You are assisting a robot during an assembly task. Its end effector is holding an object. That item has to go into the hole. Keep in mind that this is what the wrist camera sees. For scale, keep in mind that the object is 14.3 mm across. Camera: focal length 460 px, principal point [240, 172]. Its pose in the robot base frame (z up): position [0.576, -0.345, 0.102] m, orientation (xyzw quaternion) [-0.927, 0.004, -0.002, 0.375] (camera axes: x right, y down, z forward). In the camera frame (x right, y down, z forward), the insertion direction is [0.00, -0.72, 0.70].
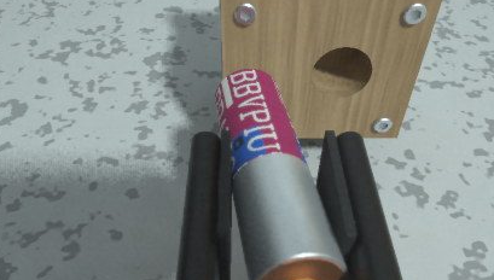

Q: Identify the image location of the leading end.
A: [246, 96]
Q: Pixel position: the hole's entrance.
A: [341, 73]
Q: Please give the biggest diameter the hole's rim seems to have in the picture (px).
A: 62
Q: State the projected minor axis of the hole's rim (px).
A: 49
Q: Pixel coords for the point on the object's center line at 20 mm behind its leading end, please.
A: [262, 153]
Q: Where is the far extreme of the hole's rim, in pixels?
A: [343, 97]
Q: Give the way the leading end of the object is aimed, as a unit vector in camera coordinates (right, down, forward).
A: [-0.14, -0.67, 0.73]
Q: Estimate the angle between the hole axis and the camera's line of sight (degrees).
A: 36
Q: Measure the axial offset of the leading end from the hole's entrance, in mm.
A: 13
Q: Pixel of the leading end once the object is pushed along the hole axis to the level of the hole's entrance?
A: [246, 63]
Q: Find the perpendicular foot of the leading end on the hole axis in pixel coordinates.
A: [350, 107]
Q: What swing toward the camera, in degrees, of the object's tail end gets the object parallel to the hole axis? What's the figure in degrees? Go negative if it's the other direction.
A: -2
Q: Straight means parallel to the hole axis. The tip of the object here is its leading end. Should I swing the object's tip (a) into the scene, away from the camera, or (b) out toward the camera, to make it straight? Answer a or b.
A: b
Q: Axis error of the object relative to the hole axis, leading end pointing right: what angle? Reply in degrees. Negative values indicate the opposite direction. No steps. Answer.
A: -9
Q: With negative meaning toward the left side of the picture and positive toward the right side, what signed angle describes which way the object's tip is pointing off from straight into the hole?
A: -9°
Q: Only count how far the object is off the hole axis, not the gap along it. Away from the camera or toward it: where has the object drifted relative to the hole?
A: Toward it
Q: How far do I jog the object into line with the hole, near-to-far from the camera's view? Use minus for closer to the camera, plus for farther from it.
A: +8 mm
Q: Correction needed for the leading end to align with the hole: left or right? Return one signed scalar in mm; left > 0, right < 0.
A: -23
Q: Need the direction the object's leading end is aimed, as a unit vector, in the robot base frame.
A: [-0.14, 0.99, -0.06]
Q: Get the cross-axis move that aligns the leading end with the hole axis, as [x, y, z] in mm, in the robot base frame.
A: [23.7, -0.2, -3.0]
